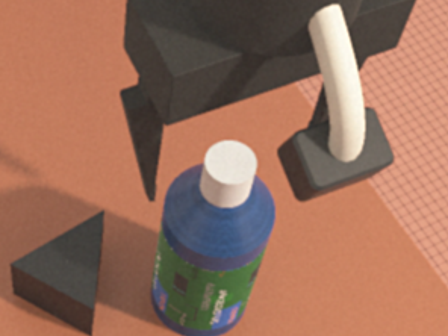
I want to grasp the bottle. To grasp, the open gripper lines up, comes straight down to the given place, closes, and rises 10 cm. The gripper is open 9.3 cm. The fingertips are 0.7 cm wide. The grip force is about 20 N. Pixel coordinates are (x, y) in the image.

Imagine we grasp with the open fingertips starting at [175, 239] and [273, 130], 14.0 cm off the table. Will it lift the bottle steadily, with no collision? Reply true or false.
true
